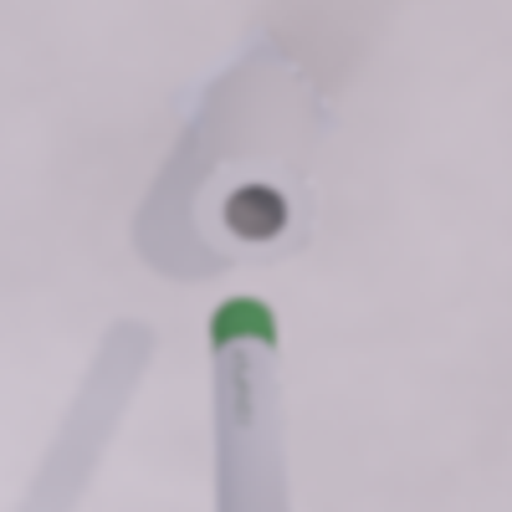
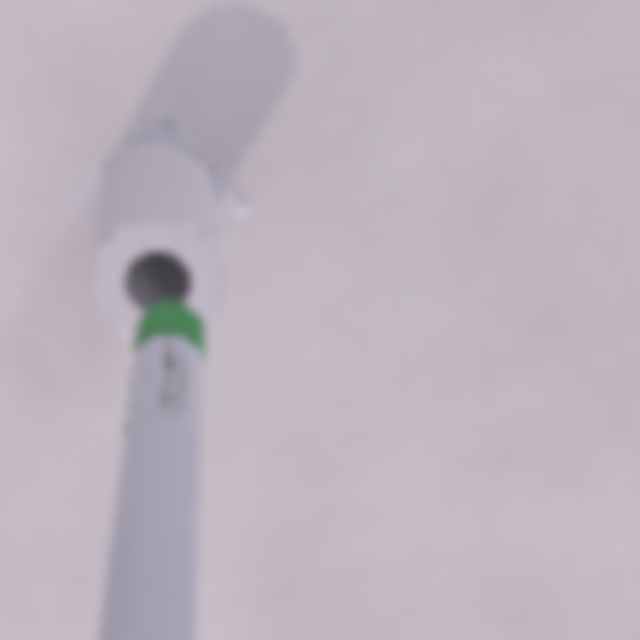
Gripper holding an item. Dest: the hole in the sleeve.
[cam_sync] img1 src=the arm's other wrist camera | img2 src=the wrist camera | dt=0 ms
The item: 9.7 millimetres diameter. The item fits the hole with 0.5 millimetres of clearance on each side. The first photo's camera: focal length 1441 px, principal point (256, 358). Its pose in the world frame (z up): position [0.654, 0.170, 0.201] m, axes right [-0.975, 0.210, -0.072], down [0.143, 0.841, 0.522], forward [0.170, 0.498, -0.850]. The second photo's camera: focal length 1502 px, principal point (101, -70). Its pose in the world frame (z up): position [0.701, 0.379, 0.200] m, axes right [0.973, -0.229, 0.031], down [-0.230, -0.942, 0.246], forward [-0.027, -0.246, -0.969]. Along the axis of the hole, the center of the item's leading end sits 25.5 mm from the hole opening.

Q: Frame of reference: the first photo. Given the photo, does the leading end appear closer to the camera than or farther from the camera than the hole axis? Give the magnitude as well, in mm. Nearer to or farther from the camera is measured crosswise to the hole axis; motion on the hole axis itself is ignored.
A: farther, 4.2 mm

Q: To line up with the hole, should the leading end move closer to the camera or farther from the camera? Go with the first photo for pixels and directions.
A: closer

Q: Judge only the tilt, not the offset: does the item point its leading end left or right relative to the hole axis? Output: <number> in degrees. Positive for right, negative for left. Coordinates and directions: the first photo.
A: -3

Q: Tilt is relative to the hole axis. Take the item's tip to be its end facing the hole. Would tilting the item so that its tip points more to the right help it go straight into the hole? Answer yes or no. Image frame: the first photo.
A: yes
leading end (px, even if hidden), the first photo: (242, 320)
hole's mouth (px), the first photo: (255, 213)
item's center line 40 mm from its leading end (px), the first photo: (252, 492)
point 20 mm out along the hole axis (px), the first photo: (253, 277)
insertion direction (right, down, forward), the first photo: [0.02, -0.58, 0.82]
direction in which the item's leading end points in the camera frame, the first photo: [-0.04, -0.58, 0.82]
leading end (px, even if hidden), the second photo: (171, 330)
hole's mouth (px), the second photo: (158, 282)
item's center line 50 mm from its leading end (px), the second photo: (154, 541)
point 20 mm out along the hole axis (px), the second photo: (160, 340)
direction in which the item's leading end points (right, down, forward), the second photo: [0.08, -0.18, 0.98]
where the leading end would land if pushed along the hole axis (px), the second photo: (167, 257)
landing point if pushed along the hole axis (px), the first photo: (246, 234)
